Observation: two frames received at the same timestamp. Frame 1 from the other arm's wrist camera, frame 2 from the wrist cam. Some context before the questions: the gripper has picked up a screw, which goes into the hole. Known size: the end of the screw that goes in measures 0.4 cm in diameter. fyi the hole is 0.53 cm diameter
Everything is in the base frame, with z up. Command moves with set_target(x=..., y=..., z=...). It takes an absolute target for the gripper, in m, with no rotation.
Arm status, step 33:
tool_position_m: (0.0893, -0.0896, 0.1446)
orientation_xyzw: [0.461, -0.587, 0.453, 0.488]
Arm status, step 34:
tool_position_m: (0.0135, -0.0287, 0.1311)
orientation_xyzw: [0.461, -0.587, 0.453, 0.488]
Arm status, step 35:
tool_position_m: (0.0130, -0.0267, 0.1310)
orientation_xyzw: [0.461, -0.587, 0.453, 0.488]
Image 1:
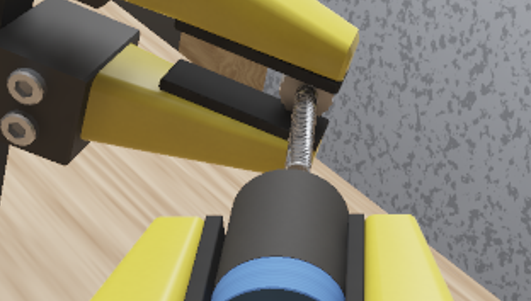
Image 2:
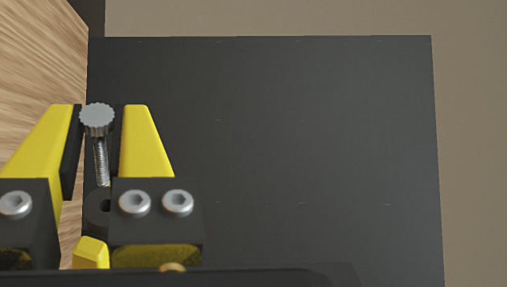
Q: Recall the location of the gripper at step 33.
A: (0.0893, -0.0896, 0.1446)
